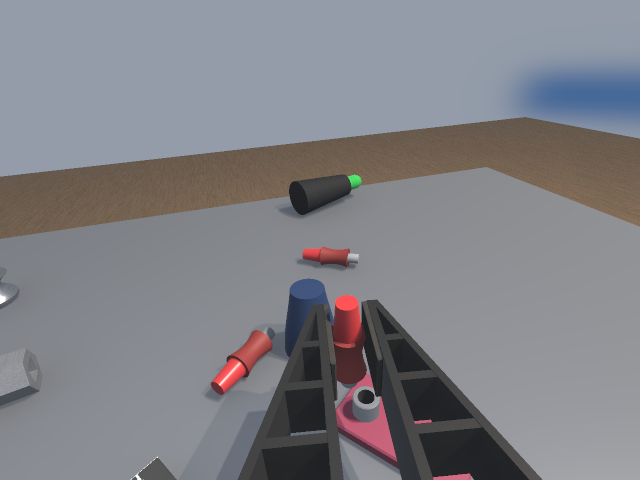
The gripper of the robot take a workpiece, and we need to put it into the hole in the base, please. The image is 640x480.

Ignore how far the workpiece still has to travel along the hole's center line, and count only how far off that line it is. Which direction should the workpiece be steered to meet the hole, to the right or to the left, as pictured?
It should be steered to the right.
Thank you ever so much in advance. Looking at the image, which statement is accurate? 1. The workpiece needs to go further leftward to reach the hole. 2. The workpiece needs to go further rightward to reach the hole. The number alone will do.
2
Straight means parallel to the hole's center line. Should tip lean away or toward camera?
toward
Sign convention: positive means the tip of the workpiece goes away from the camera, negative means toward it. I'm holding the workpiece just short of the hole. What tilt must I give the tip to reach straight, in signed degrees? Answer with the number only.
-3
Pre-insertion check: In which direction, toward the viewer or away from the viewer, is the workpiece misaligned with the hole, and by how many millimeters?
Toward the viewer, 1 mm
